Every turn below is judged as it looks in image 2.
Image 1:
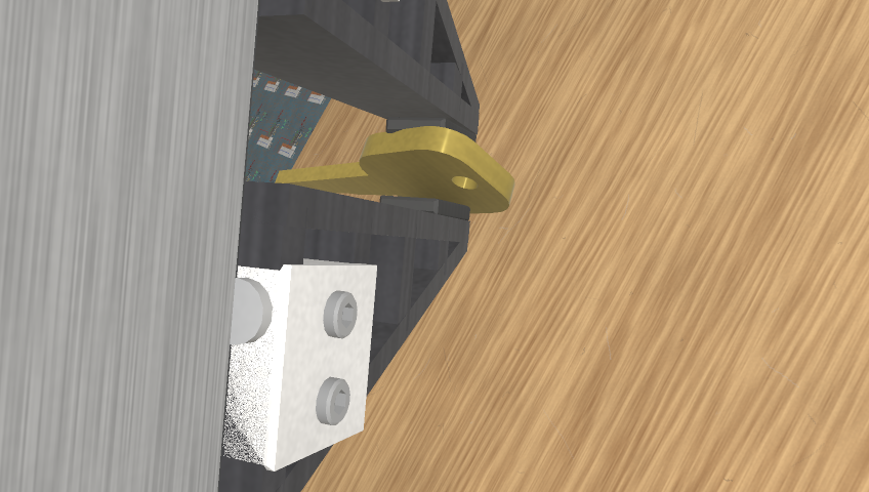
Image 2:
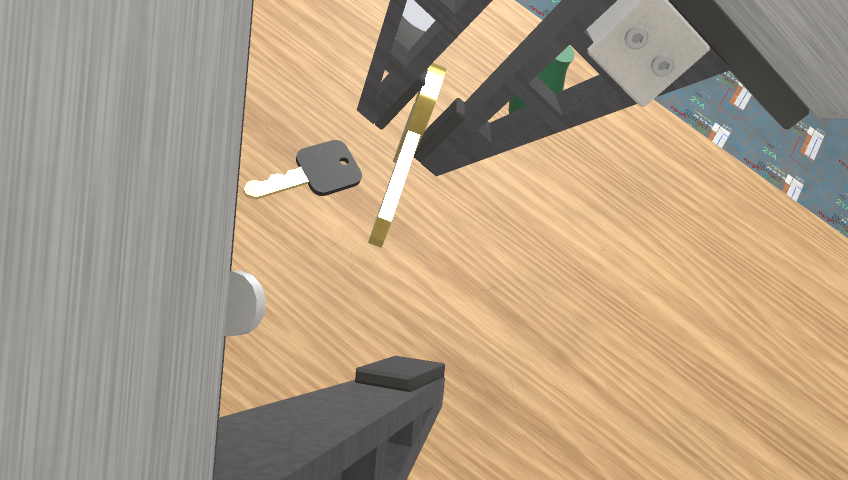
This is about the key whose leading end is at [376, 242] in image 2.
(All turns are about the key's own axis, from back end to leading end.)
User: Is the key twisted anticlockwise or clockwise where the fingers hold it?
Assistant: anticlockwise
